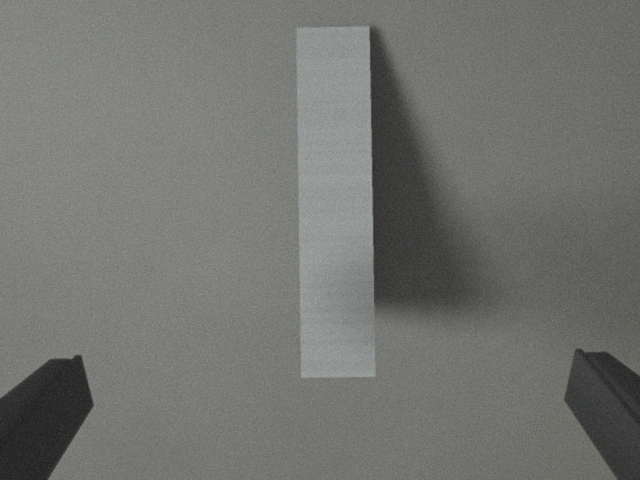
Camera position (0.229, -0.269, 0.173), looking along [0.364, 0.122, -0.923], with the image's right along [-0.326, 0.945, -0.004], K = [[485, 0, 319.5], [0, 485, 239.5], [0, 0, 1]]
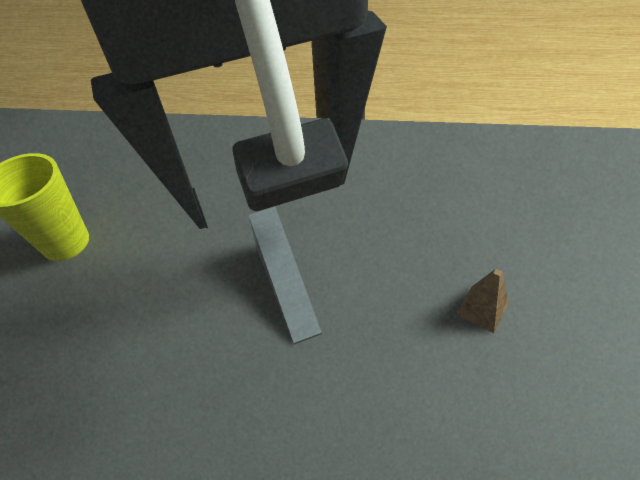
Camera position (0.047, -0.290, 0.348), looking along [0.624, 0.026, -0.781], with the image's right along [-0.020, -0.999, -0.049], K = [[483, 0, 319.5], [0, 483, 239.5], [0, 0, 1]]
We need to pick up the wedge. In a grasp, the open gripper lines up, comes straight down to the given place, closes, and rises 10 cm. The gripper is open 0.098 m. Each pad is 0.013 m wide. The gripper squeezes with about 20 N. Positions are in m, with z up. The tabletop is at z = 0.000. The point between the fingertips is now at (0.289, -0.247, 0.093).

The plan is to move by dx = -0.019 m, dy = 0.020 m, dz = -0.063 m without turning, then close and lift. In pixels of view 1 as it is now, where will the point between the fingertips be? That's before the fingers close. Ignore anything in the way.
(404, 220)

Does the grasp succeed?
No
